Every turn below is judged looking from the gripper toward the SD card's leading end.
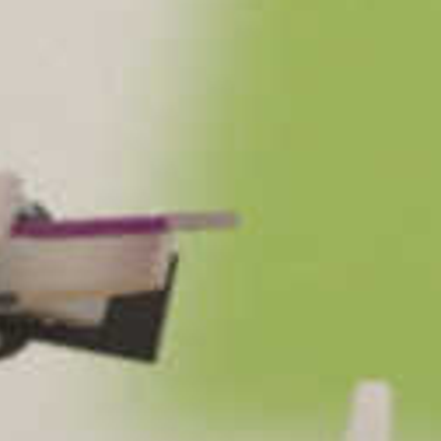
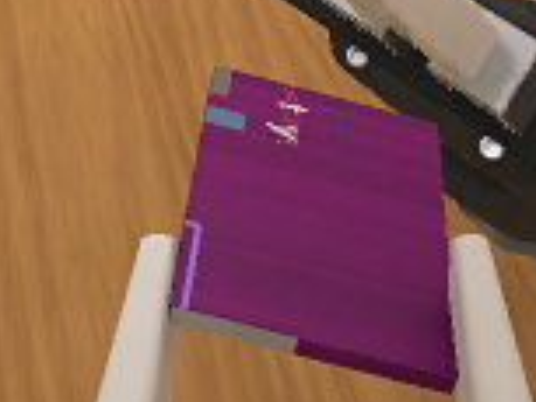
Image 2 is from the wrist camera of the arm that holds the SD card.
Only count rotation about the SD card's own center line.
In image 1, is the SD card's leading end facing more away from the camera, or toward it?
toward
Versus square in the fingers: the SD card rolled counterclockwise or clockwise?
clockwise
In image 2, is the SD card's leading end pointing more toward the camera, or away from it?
away
